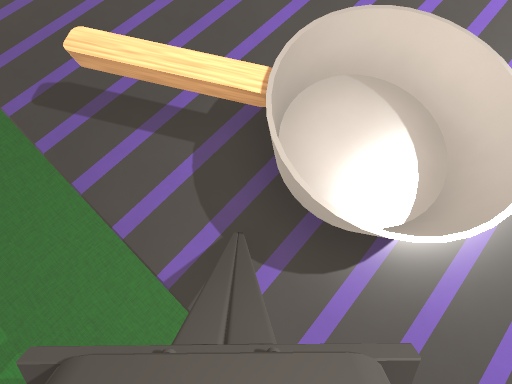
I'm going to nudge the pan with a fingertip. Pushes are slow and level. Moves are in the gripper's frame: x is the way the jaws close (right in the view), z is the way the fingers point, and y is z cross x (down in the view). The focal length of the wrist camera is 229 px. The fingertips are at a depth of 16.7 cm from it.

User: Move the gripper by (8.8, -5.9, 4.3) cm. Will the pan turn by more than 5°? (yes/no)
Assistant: no
